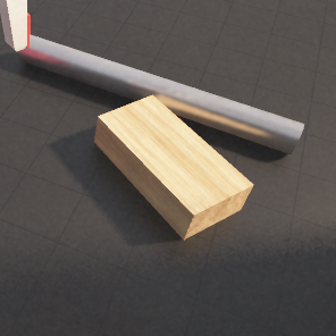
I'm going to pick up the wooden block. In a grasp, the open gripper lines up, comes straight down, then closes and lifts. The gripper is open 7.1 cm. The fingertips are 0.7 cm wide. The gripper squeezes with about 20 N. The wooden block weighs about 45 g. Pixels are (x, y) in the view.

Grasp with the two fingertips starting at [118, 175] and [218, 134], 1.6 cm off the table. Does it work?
Yes
